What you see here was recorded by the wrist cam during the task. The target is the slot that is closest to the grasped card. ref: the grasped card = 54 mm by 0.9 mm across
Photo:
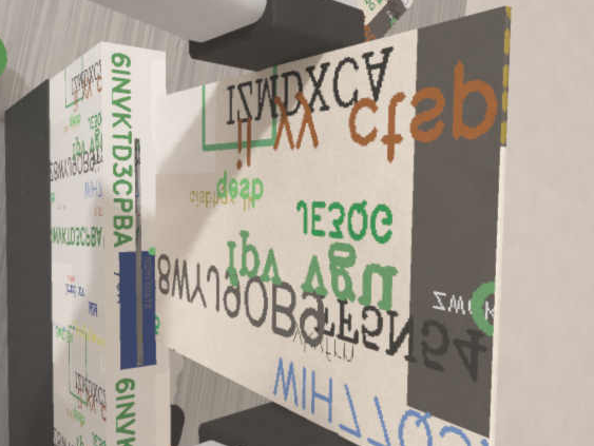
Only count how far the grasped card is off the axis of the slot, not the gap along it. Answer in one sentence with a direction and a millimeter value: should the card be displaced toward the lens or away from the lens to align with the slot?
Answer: It should be displaced 1.1 mm away from the lens.
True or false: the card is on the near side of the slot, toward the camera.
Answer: True
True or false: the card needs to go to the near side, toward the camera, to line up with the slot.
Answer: False
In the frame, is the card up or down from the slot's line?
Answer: It's up from the line in the frame.
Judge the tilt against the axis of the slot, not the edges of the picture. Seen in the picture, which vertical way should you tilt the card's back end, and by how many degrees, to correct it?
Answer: Up, 4°
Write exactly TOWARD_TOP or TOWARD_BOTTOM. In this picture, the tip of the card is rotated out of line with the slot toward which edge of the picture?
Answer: TOWARD_TOP
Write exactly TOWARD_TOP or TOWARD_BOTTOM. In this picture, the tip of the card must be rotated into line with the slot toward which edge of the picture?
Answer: TOWARD_BOTTOM
